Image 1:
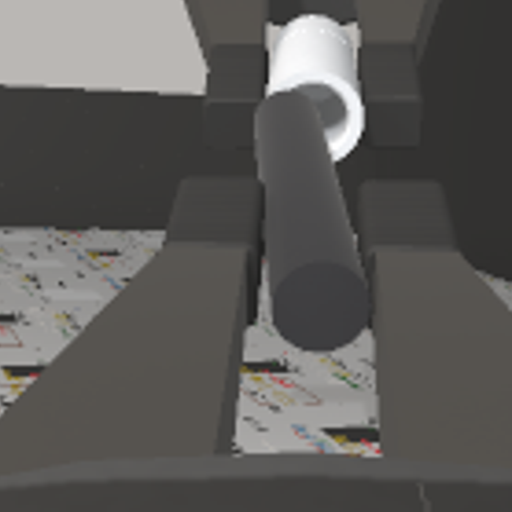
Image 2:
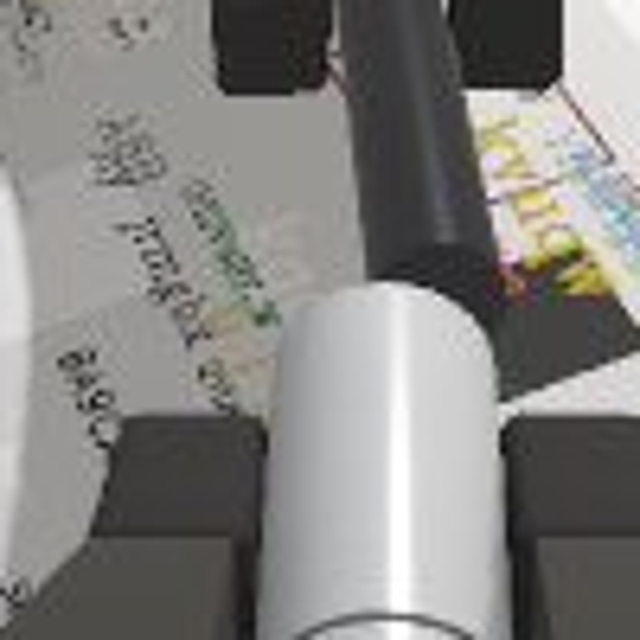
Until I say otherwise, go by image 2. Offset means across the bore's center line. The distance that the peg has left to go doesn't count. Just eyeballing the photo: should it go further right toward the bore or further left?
It should go further left.
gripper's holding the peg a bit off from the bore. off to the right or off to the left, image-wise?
to the right
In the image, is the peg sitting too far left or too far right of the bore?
Right
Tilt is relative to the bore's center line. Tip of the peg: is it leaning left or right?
Right.
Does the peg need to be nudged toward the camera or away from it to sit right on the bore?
Away from it
